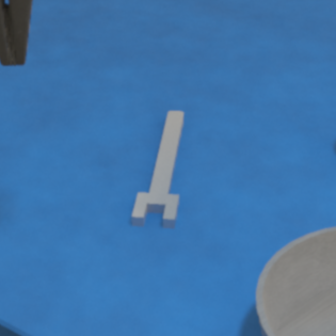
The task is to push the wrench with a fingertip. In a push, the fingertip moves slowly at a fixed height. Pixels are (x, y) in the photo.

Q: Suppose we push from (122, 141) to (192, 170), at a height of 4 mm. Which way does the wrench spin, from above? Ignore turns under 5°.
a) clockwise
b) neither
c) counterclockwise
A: a
